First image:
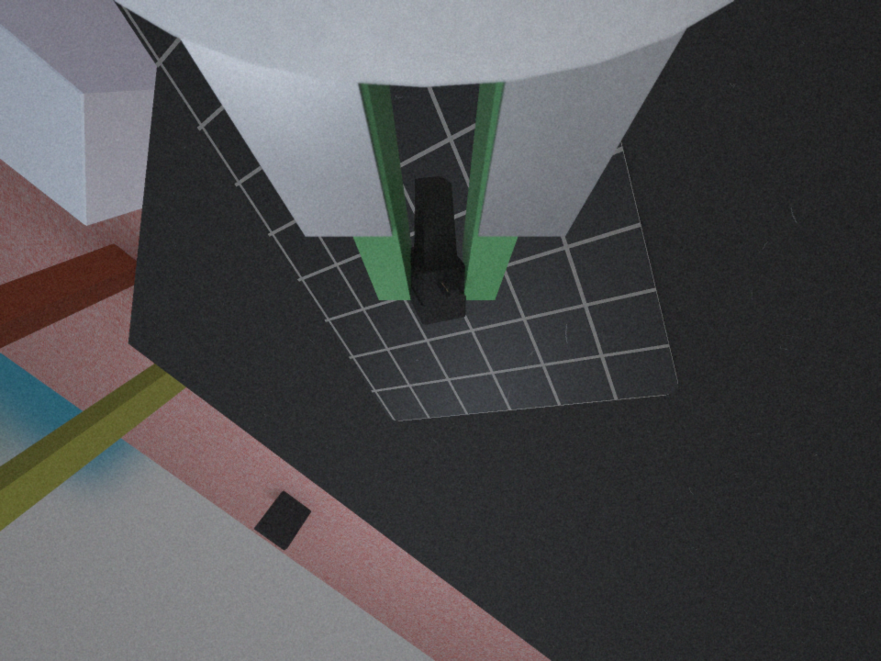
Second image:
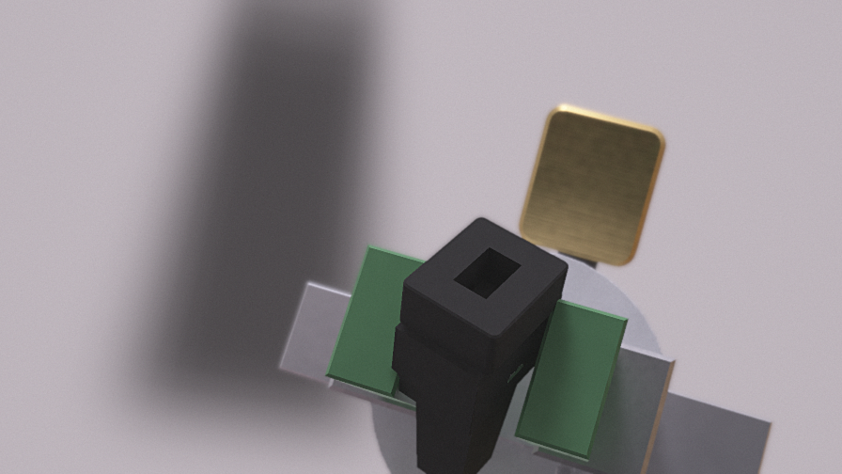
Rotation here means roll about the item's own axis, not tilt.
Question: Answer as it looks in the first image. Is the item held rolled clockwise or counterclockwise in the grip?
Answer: counterclockwise
